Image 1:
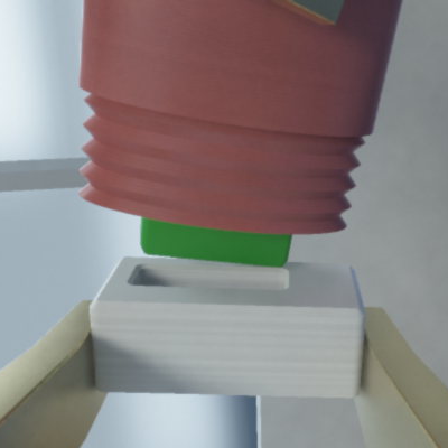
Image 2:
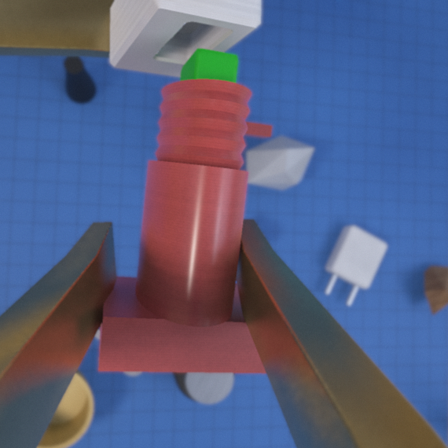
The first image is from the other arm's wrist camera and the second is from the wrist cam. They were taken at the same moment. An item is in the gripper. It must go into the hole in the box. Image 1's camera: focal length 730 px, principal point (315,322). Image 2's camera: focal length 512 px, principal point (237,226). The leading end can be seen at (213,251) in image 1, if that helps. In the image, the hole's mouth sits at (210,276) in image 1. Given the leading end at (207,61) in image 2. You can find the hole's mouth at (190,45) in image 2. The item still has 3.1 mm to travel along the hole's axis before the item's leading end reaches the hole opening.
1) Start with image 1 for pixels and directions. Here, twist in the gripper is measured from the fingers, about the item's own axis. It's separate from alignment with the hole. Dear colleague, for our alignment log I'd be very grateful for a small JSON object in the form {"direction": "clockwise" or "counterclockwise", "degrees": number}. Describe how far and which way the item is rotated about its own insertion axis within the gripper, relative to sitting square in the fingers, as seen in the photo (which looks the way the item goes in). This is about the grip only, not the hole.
{"direction": "clockwise", "degrees": 9.6}

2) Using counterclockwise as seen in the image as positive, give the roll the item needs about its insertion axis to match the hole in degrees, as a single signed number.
-10.9

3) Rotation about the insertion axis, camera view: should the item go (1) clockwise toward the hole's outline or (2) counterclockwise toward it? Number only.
1

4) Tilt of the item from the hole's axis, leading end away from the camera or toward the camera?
Away

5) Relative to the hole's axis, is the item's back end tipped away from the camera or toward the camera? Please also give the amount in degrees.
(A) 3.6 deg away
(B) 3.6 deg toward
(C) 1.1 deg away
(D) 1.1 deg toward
B

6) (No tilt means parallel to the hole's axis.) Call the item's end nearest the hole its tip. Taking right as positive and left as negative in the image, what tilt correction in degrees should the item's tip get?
7.9°

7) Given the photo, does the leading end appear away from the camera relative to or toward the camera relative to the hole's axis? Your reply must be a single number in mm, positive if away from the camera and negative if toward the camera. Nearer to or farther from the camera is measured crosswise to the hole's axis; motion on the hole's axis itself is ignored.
4.7

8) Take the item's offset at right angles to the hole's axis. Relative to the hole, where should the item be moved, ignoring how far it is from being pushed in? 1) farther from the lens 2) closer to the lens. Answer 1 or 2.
2

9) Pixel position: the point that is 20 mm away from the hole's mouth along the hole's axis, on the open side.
(209,163)

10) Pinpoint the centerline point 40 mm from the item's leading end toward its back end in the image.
(246,17)

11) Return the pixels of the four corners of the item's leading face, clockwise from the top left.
(142,234), (275,248), (283,268), (143,254)

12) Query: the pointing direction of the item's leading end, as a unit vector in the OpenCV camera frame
[-0.19, 0.88, 0.43]

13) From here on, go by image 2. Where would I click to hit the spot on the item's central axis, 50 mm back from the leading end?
(186,261)

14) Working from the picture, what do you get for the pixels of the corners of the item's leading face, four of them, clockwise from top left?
(197,47), (238,54), (215,72), (181,67)

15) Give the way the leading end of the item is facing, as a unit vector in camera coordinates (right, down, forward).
[0.12, -0.99, -0.10]

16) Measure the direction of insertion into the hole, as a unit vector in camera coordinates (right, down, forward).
[0.01, -1.00, 0.01]

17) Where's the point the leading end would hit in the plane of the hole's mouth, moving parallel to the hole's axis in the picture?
(207,49)

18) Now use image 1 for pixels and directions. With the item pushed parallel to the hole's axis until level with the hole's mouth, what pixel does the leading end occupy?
(213,267)

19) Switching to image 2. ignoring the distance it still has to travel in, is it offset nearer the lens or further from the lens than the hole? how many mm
further from the lens, 1.7 mm

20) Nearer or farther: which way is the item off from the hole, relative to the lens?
Farther

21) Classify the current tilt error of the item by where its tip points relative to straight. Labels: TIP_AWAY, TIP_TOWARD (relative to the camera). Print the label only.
TIP_TOWARD

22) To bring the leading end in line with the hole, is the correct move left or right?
Left

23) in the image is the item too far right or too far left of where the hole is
too far right
